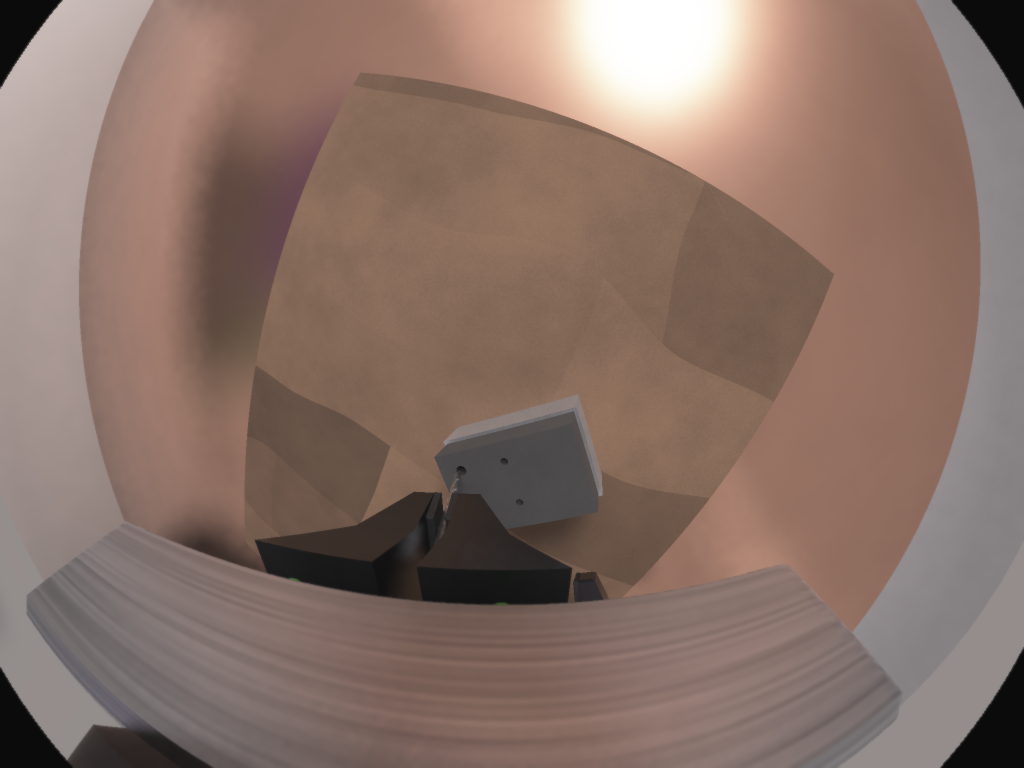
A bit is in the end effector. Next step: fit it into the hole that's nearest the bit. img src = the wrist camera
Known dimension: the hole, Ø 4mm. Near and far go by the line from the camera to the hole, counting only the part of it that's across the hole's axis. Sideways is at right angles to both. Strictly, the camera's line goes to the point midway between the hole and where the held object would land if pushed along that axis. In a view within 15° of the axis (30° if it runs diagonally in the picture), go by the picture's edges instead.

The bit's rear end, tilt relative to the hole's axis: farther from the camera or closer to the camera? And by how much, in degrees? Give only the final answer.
closer, 9°
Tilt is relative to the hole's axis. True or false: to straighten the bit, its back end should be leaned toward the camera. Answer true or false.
false
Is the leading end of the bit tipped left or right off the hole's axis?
left
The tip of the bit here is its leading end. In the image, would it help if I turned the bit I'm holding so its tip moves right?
Yes
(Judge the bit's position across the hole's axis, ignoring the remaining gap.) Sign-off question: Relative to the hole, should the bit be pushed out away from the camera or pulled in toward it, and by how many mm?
In toward the camera, 2 mm
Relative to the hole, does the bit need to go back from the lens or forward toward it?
Forward toward the lens, 2 mm.
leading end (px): (458, 474)
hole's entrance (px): (461, 470)
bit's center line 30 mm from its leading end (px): (447, 517)
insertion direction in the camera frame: [0.23, -0.21, 0.95]
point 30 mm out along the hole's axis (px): (428, 513)
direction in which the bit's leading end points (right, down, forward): [0.00, -0.19, 0.98]
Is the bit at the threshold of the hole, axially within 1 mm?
yes
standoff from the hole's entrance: 0 mm
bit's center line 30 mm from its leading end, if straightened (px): (425, 517)
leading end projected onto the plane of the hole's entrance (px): (459, 473)
